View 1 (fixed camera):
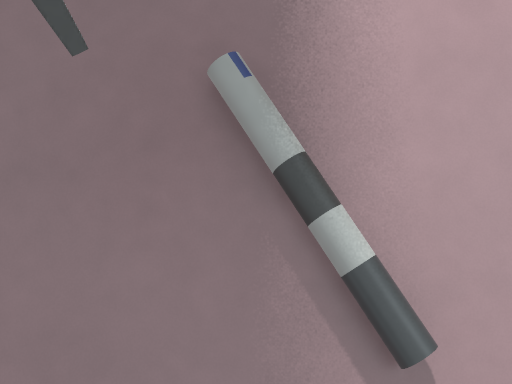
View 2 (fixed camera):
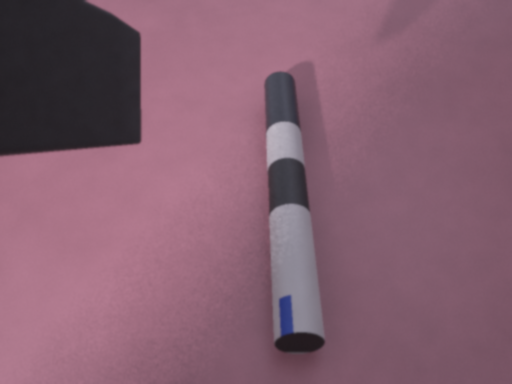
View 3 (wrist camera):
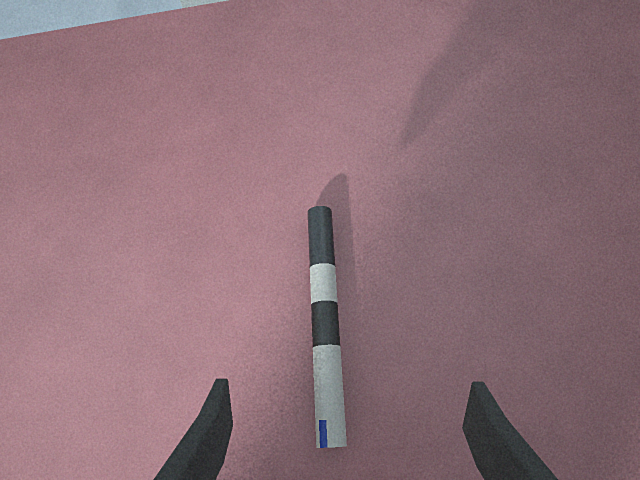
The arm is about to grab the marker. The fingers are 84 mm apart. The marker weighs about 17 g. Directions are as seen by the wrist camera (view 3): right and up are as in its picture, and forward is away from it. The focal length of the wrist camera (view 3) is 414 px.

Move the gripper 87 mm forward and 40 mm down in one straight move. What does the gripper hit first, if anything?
The table

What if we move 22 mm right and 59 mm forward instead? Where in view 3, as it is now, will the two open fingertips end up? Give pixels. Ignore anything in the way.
[299, 356] and [468, 358]

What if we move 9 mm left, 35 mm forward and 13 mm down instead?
[226, 401] and [417, 404]
